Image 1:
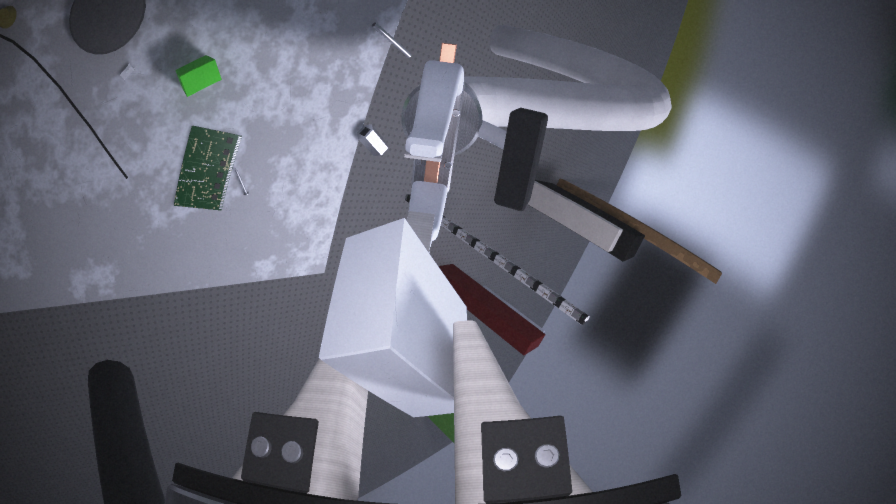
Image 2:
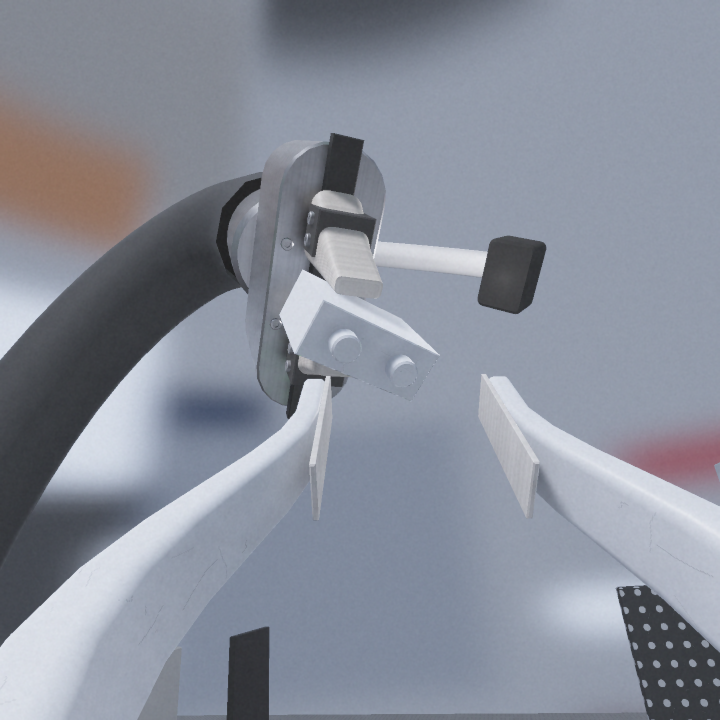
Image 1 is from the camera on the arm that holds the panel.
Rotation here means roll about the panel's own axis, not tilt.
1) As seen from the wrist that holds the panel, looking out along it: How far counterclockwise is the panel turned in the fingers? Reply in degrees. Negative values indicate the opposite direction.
18.6
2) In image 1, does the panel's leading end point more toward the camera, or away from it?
away
